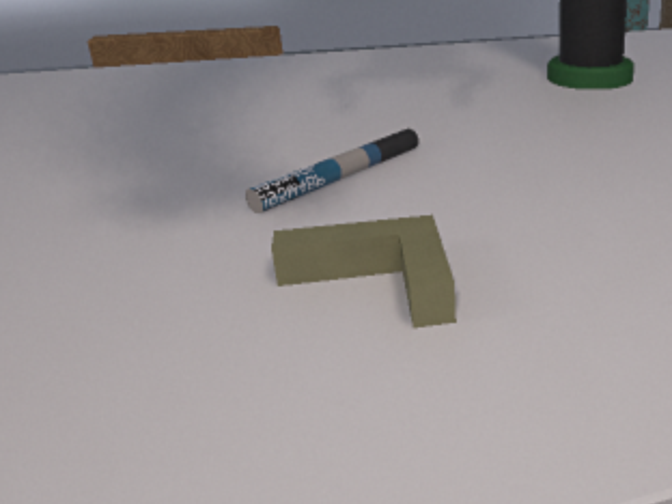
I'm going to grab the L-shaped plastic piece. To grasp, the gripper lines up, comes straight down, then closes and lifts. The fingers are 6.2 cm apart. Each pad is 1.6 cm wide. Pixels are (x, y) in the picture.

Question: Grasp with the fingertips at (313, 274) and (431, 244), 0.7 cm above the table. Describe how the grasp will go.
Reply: A finger hits the L-shaped plastic piece on the way in.
